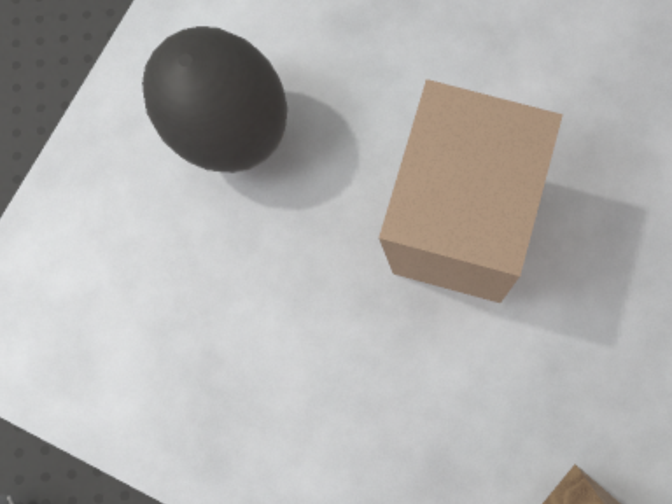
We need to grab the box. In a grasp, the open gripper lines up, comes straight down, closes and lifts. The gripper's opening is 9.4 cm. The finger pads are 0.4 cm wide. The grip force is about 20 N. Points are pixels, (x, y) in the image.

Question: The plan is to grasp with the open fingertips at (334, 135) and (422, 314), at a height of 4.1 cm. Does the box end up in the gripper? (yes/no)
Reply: no
